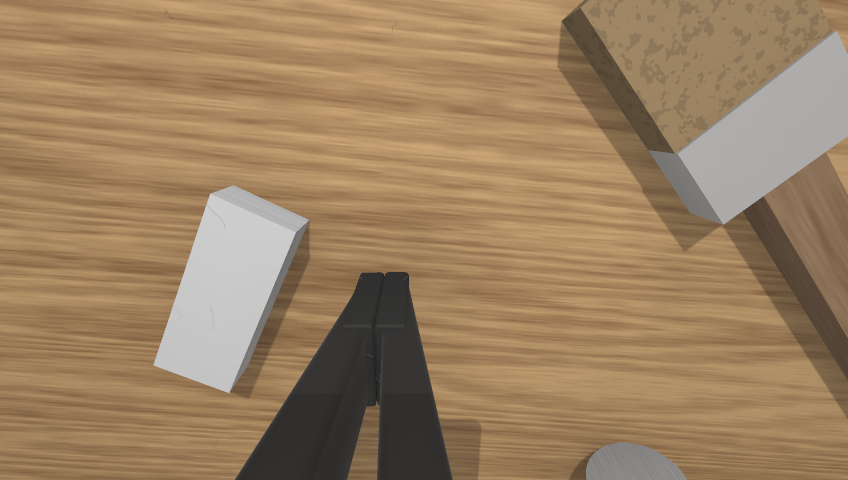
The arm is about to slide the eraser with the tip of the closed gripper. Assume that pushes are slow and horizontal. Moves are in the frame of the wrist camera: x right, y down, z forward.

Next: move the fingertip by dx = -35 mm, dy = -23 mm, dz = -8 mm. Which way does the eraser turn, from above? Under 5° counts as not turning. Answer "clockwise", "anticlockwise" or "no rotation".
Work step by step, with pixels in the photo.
The push goes from [385, 305] to [265, 232].
In the photo, it goes mostly left.
The center of mass is at [231, 292].
The push's line passes above the center of mass.
Pushing left, above the center of mass, turns it counterclockwise.
Answer: anticlockwise

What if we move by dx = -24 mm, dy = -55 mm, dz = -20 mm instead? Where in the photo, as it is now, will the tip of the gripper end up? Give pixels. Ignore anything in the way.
[286, 112]

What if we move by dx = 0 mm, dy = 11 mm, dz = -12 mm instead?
[381, 352]
